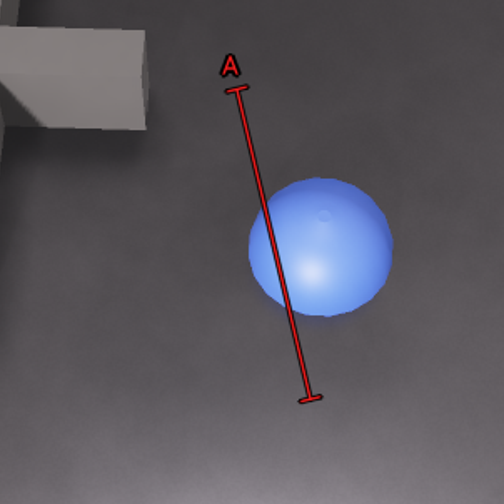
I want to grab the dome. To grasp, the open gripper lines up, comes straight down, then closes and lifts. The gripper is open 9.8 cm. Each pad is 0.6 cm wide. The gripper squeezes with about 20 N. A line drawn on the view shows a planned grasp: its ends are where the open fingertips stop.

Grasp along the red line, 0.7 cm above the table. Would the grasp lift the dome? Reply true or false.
false
